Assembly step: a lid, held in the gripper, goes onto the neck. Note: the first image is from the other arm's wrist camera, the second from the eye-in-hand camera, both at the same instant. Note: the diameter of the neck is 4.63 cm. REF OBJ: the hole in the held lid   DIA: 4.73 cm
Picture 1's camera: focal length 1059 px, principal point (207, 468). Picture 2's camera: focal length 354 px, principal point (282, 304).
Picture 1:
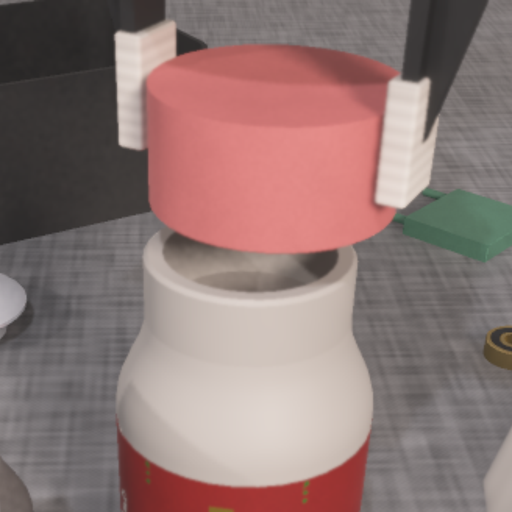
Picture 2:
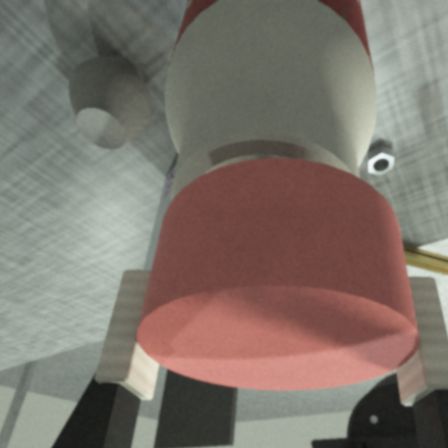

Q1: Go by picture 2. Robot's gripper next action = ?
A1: Shift the lid 3 mm left and 2 mm to the far side. Then guide it straight on.
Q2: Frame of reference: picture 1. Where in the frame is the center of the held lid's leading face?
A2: (272, 199)
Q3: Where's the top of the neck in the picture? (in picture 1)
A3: (250, 250)
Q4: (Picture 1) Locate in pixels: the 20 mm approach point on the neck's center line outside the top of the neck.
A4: (254, 160)
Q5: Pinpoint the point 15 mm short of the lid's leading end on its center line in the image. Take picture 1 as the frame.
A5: (275, 128)
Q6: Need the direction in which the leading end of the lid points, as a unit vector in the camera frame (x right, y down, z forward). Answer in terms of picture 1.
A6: [-0.01, 0.80, 0.60]
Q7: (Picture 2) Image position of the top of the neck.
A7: (267, 219)
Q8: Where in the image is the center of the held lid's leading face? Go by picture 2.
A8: (280, 252)
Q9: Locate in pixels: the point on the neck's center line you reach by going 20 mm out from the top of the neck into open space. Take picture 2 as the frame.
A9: (263, 289)
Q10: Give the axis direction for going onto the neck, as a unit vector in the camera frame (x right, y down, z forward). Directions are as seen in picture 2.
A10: [0.02, -0.88, 0.47]
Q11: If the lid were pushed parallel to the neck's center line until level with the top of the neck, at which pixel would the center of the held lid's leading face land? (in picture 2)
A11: (281, 213)
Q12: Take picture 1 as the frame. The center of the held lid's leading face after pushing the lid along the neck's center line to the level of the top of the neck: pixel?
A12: (269, 250)
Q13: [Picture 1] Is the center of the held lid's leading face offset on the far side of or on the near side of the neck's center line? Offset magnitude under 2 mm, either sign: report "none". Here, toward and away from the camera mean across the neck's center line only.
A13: none
